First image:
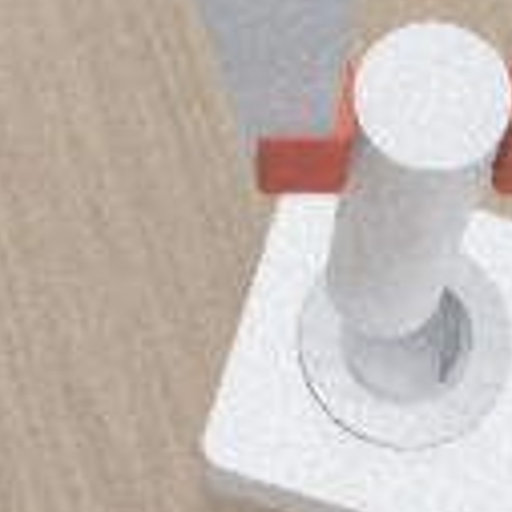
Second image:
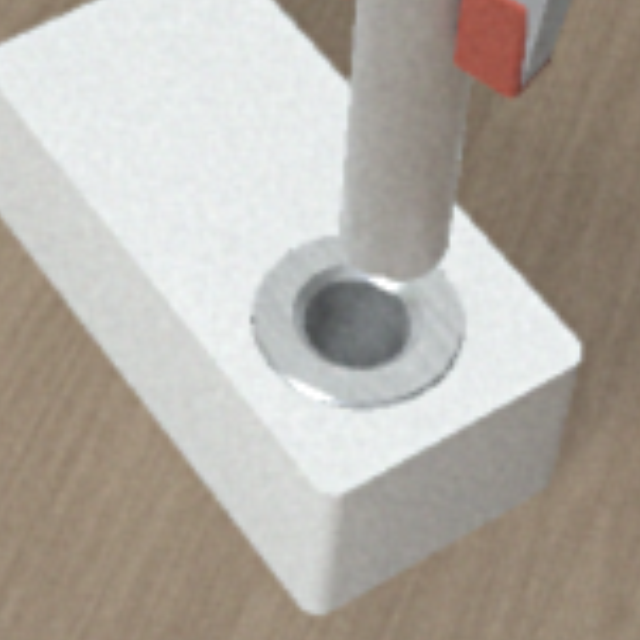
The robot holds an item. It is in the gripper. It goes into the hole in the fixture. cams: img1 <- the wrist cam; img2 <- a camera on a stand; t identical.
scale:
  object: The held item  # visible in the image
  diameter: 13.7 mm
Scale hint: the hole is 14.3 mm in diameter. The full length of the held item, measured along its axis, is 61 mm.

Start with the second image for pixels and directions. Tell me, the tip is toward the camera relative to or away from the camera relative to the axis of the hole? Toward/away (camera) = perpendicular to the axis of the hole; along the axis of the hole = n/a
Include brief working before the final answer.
Tip at [393, 235], hole at [358, 316]
Gap along the axis ≈ 24.7 mm
Pushed straight in, it lands at [377, 348]
Its miss has a component of 29.1 px toward the camera
Scale that way ≈ 6.19 px/mm
Offset = 29.1 / 6.19 = 4.7 mm
So: toward
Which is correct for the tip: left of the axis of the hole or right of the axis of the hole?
right
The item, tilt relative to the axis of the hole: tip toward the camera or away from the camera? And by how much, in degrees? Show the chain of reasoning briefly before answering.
If it were straight, the item would be seen about 37° from end-on
It's seen about 34° from end-on
Its tail end leans 37 - 34 = 3° toward the camera, so its tip points away from the camera
So: away, 3 deg
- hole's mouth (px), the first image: [406, 338]
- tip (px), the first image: [383, 280]
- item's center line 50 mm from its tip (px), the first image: [422, 136]
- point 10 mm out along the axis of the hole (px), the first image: [414, 324]
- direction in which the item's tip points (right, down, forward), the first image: [0.00, 0.33, 0.94]
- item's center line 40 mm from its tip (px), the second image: [415, 39]
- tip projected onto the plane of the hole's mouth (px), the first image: [366, 319]
